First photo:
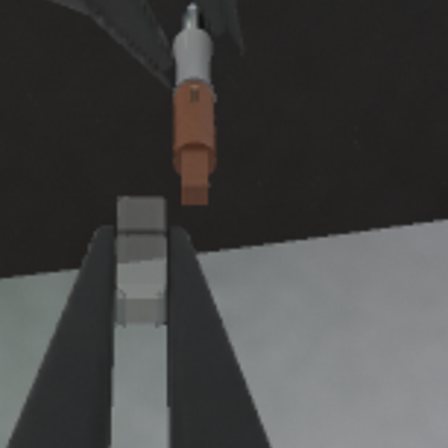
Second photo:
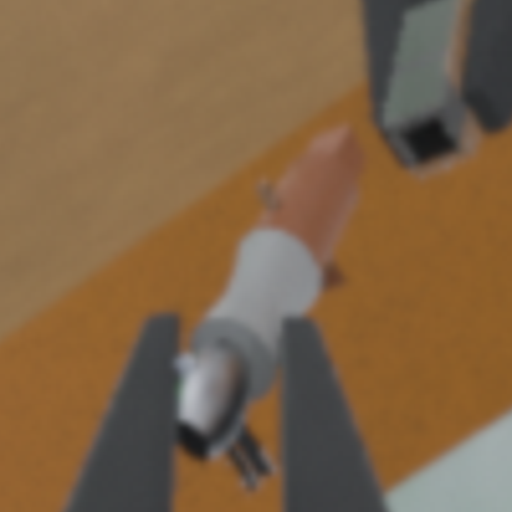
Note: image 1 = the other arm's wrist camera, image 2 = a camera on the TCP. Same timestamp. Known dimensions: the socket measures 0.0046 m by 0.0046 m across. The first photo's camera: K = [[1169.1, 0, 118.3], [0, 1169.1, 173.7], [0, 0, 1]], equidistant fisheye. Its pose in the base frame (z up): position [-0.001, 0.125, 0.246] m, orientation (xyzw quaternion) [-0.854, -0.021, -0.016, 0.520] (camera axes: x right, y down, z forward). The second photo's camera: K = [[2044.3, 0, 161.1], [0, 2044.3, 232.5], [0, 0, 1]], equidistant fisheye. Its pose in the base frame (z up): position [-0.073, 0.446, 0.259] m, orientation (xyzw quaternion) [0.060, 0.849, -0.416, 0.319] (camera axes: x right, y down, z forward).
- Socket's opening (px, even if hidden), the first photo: (141, 215)
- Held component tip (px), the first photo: (195, 195)
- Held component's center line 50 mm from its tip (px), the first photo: (192, 19)
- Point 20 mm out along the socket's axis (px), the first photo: (142, 150)
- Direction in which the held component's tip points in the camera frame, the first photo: [-0.04, 0.65, -0.76]
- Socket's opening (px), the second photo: (429, 141)
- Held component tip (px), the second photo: (341, 147)
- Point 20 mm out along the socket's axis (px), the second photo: (407, 262)
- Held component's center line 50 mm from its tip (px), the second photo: (200, 423)
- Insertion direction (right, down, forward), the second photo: [0.21, -0.59, 0.78]
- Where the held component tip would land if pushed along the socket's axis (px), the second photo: (342, 144)
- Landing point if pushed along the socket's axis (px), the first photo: (195, 197)
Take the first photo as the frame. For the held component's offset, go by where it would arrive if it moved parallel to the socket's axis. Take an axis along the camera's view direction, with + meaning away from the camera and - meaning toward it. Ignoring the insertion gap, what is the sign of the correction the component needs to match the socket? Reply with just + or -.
+
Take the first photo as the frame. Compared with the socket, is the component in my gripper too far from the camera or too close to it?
It's too close to the camera.
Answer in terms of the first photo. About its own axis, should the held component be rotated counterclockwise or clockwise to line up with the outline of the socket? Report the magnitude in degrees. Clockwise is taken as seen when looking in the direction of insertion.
Unclear from this view: probably between 10° clockwise and 21° counterclockwise. A closer look or another angle would help.
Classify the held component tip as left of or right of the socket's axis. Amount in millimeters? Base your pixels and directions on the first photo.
Right, 8 mm
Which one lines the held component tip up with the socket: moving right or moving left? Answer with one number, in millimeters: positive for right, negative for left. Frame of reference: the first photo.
-8
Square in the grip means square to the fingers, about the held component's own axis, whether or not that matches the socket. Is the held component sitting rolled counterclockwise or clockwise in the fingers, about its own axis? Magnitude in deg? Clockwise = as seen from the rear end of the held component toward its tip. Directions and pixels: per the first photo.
Unclear from this view: somewhere between 21° counterclockwise and 53° counterclockwise. A closer look or another angle would help.
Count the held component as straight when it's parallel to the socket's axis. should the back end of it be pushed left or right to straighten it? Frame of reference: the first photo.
left
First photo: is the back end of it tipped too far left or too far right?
right
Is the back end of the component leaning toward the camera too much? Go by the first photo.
Yes
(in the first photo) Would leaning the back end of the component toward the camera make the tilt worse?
Yes
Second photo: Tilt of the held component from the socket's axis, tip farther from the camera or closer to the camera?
Farther
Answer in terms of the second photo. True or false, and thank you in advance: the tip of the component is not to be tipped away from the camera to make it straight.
True
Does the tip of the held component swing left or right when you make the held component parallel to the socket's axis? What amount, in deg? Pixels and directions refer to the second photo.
Left, 7°
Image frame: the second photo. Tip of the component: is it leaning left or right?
Right.
